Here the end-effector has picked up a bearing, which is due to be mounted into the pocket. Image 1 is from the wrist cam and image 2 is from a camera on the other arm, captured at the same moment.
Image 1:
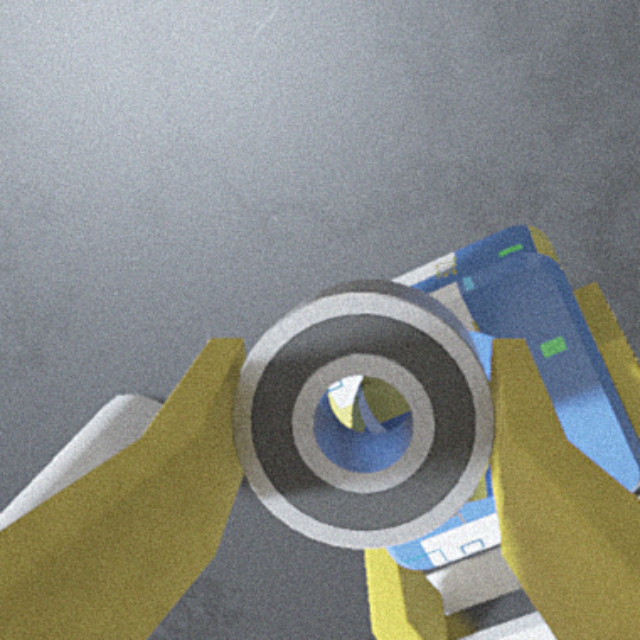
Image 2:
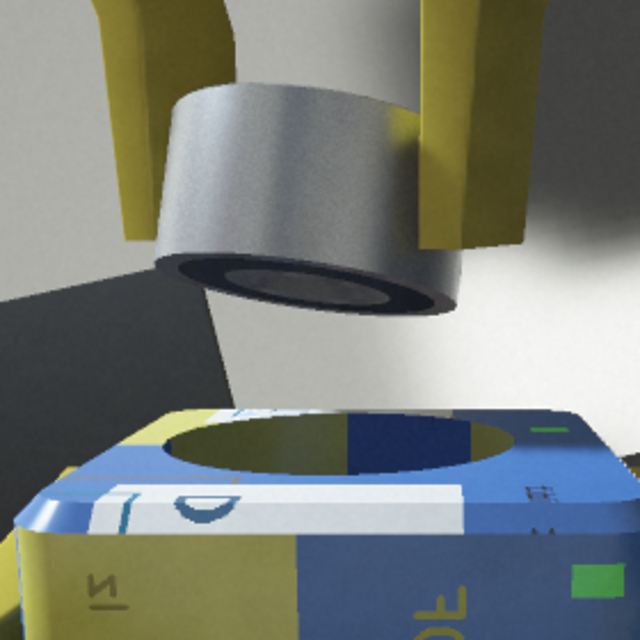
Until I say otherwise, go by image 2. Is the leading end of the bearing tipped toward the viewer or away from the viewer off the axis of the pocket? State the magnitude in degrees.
toward, 11.1°
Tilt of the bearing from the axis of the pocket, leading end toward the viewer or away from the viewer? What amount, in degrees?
toward, 11.1°
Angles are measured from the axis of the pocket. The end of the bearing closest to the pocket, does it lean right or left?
It leans left.
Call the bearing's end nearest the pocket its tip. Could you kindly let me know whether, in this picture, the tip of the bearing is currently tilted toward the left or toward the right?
The tip is tilted toward the left.
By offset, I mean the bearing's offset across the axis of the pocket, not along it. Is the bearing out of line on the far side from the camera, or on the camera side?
On the far side from the camera, 19.5 mm.
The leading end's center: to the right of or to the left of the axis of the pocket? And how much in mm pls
left, 3.6 mm
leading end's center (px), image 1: x=372, y=392
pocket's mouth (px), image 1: x=450, y=421
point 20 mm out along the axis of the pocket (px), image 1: x=451, y=481
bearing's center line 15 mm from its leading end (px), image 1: x=365, y=417
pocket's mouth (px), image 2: x=341, y=439
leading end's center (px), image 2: x=308, y=288
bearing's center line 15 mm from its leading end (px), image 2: x=322, y=170
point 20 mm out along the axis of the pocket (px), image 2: x=338, y=255
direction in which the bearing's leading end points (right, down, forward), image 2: [-0.12, 0.99, -0.01]
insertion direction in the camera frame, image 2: [0.00, 0.98, 0.19]
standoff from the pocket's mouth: 15.9 mm
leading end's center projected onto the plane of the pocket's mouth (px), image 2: x=310, y=413
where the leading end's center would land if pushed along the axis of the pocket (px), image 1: x=379, y=352
